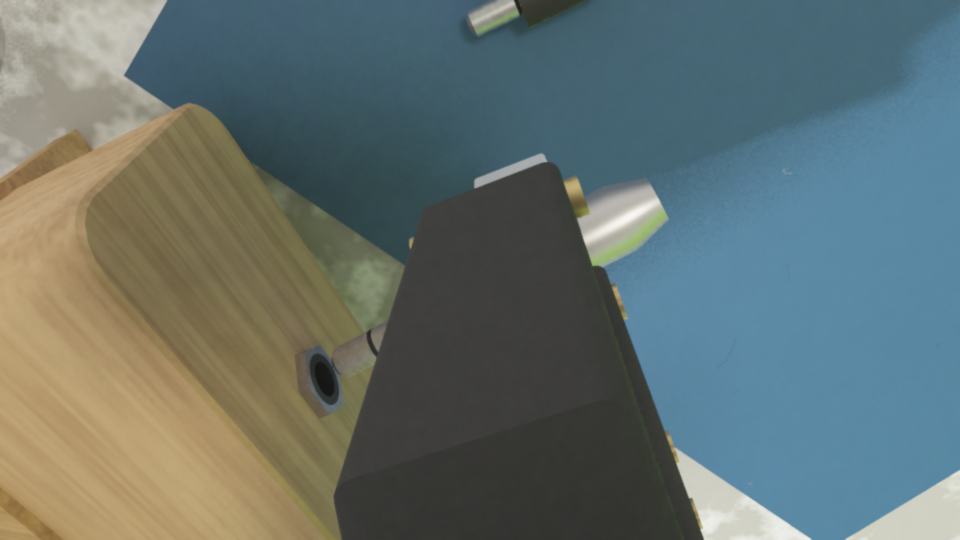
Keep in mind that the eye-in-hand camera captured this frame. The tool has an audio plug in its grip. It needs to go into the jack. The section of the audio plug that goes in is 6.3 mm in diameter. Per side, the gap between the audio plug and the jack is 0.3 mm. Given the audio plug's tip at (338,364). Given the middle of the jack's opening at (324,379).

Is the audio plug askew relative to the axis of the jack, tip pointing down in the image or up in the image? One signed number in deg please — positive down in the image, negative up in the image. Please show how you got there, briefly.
Tip at (338,364)
50 mm back along its center line: (567,245)
If it were straight, that would be at (580,269)
The difference has a component of 26.8 px up in the image
At about 5.62 px/mm, that's 26.8 / 5.62 = 4.8 mm
Its rear end leans asin(4.8 / 50) = 6° that way, so its tip points down in the image
Final answer: 6
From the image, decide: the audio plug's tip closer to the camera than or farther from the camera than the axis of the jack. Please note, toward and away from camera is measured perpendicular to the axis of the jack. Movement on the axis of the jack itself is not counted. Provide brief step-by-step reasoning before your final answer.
Tip at (338,364), jack at (324,379)
Gap along the axis ≈ 2.5 mm
Pushed straight in, it lands at (327,369)
Its miss has a component of 5.7 px farther from the camera
Scale that way ≈ 2.33 px/mm
Offset = 5.7 / 2.33 = 2.4 mm
Final answer: Farther
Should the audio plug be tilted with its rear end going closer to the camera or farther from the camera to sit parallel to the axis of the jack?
Farther
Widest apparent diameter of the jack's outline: 37 px
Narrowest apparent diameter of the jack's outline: 17 px
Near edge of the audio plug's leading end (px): (333,366)
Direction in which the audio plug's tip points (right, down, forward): [-0.86, 0.46, 0.25]
